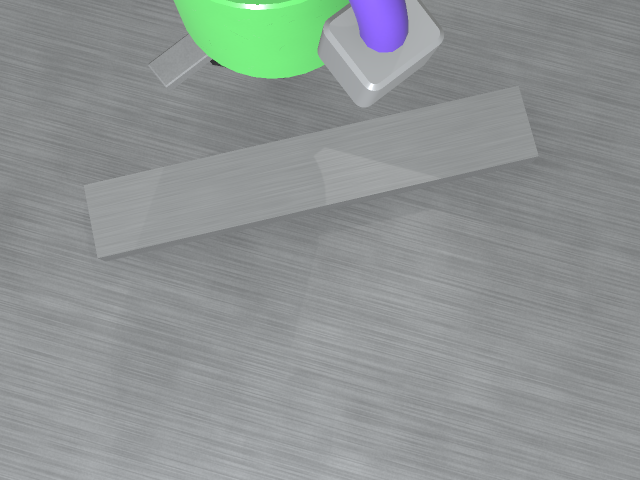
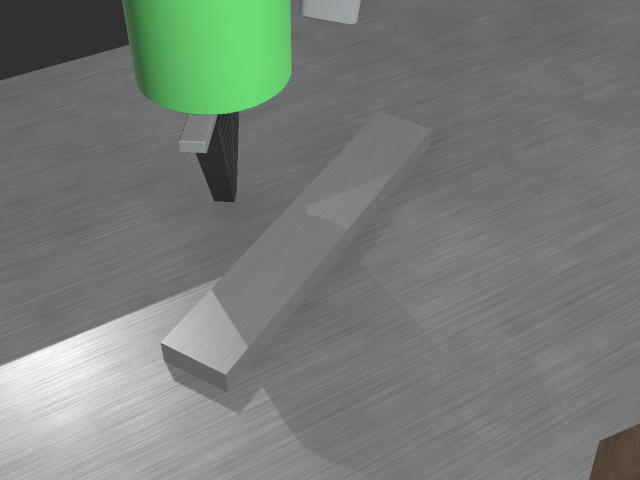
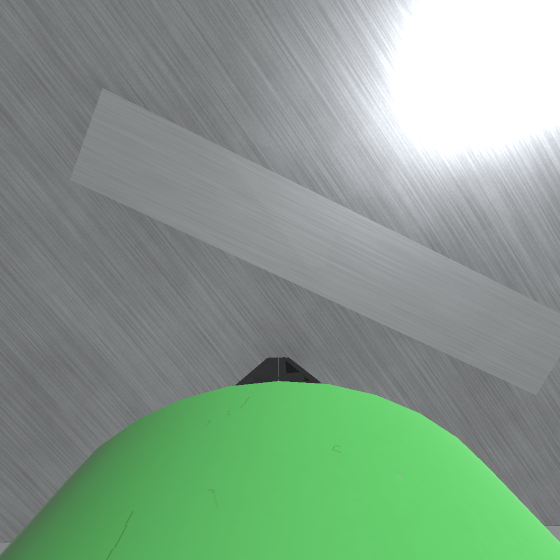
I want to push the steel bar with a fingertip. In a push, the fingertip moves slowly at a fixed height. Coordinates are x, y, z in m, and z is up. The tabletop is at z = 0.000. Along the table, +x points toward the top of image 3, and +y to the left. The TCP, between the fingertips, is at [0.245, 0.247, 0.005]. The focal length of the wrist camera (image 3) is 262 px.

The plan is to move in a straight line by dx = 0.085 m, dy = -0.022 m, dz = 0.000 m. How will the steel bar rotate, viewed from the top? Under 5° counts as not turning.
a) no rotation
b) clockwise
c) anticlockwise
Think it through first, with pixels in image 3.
The push goes from [278, 369] to [336, 158].
In image 3, it goes mostly up.
The center of mass is at [334, 254].
The push's line passes left of the center of mass.
Pushing up, left of the center of mass, turns it clockwise.
Answer: b

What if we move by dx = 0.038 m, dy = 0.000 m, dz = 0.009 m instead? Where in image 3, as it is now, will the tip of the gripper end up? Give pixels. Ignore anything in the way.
[278, 282]

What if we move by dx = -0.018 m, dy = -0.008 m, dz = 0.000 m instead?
[296, 408]
